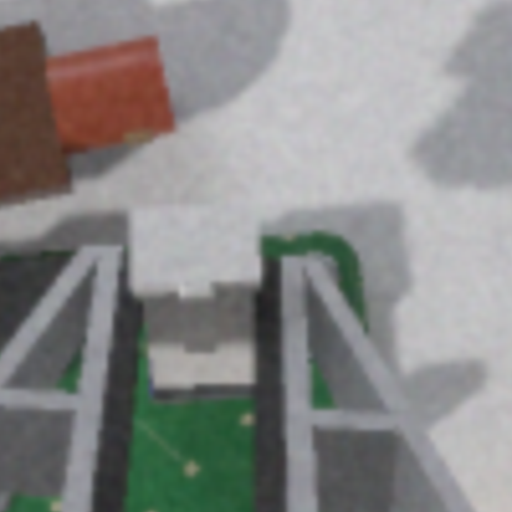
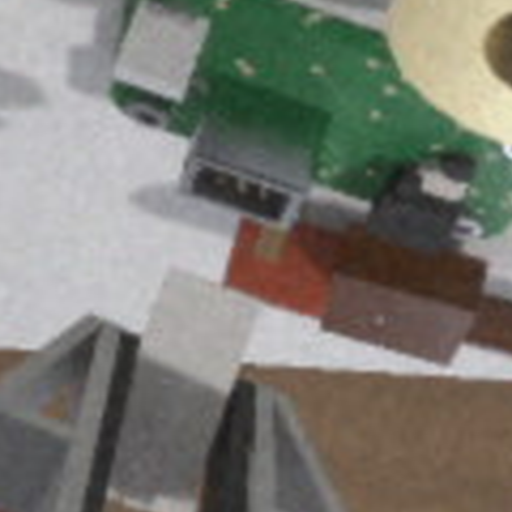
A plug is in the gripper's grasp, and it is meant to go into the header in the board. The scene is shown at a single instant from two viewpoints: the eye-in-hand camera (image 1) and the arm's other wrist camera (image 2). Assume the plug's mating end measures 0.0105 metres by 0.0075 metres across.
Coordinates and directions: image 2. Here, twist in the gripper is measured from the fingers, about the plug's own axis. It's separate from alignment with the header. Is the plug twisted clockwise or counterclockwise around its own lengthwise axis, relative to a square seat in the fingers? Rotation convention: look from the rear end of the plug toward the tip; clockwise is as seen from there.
counterclockwise
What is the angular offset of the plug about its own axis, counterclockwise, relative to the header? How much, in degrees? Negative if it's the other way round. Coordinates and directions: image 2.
-2
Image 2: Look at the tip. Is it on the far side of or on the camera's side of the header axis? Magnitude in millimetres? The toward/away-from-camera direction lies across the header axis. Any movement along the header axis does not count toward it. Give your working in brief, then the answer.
Tip at [215, 283], header at [239, 194]
Gap along the axis ≈ 11.6 mm
Pushed straight in, it lands at [245, 192]
Its miss has a component of 3.7 px towards the camera
Scale that way ≈ 3.93 px/mm
Offset = 3.7 / 3.93 = 0.9 mm
Answer: camera's side, 0.9 mm
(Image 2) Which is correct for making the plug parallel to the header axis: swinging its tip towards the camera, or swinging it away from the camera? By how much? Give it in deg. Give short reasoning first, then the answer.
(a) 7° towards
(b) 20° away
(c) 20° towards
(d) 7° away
If it were straight, the plug would be seen about 68° from end-on
It's seen about 88° from end-on
Its rear end leans 88 - 68 = 20° away from the camera, so its tip points towards the camera
Answer: b
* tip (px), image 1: [202, 351]
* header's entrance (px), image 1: [209, 347]
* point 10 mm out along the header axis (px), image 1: [207, 342]
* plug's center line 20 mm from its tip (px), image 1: [196, 265]
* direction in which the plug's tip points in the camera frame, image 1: [0.08, 0.62, 0.78]
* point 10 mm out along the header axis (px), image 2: [213, 271]
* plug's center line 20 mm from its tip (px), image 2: [150, 459]
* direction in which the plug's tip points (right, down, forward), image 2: [0.34, -0.94, 0.09]
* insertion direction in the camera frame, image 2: [0.27, -0.86, 0.44]
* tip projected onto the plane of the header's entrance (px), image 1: [205, 356]
